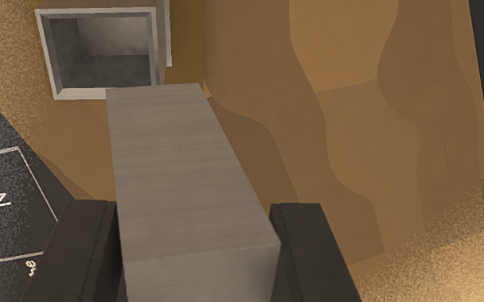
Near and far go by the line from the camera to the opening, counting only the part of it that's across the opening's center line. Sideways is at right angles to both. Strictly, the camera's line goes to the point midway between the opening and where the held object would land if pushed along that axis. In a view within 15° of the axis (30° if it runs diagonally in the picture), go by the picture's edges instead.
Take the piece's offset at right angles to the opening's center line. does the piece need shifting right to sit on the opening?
no

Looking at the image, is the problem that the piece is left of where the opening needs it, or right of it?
It's right of it.

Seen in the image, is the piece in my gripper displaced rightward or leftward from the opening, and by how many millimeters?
Rightward, 22.8 mm

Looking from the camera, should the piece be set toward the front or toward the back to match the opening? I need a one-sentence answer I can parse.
It should be set toward the front.

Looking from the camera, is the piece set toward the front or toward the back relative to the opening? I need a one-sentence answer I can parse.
It is set toward the back.

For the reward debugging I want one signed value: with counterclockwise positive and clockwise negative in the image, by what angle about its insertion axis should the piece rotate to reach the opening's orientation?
1.6°

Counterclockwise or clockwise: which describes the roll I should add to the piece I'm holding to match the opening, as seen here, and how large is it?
Counterclockwise, 1.6°.

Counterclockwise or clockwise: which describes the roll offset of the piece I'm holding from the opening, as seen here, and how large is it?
Clockwise, 1.6°.

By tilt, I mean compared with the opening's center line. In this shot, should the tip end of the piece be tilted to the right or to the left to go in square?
It should be tilted to the right.

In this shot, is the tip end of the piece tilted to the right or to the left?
It's tilted to the left.
